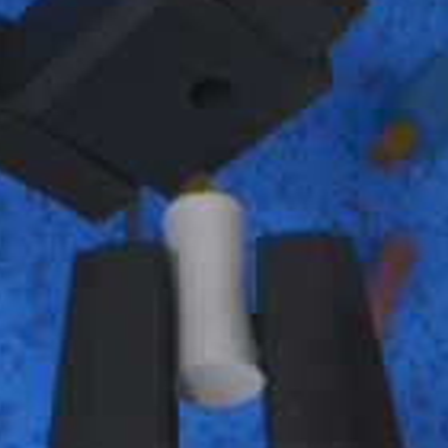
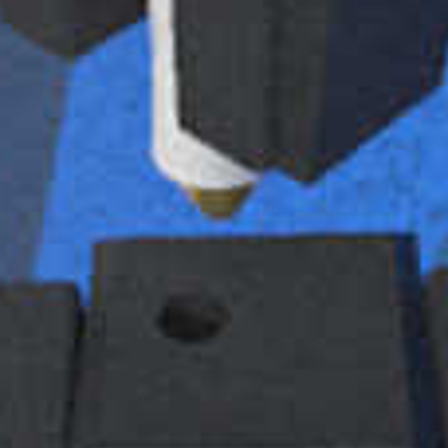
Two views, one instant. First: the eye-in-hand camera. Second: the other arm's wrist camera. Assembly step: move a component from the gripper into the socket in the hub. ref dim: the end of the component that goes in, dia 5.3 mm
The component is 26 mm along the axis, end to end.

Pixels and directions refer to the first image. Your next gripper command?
Move the component 2.2 mm to the right and 1.4 mm toward the viewer. Then guide it straight in.

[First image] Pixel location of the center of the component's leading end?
(200, 181)

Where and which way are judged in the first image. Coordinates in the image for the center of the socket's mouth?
(211, 95)

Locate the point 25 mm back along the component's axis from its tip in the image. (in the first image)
(216, 374)

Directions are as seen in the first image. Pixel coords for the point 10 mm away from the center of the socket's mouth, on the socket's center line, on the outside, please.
(218, 161)

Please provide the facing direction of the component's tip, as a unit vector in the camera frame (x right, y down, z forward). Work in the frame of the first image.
[-0.03, -0.84, 0.54]

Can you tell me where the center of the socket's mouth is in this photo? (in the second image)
(192, 317)

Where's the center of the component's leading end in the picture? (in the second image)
(220, 207)

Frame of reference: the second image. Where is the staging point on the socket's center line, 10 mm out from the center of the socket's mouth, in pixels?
(185, 219)

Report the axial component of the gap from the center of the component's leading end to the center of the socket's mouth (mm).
11.3 mm

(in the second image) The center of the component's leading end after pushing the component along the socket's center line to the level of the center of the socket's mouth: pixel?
(225, 320)

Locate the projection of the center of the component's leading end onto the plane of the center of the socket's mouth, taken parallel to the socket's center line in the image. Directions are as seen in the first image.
(193, 106)

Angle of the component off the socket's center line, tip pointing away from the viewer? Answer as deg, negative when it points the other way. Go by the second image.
0
